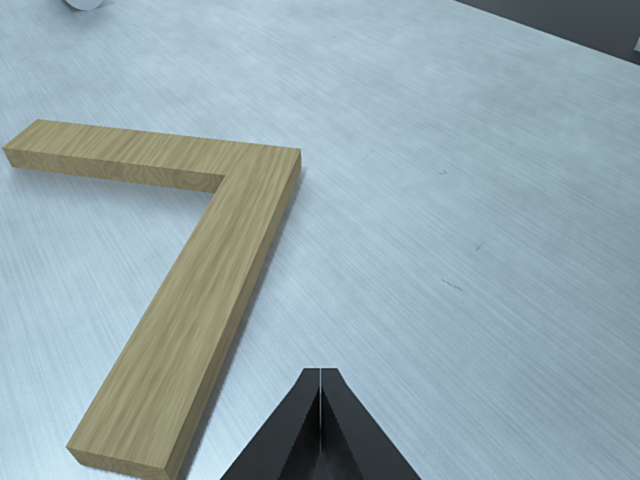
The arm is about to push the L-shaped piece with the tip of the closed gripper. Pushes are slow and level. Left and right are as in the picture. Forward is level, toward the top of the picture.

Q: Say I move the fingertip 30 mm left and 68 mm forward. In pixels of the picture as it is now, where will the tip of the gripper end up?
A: (245, 240)

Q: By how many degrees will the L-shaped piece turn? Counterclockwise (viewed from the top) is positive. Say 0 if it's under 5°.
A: 0

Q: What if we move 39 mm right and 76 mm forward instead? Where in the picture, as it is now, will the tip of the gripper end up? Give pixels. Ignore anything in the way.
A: (415, 228)
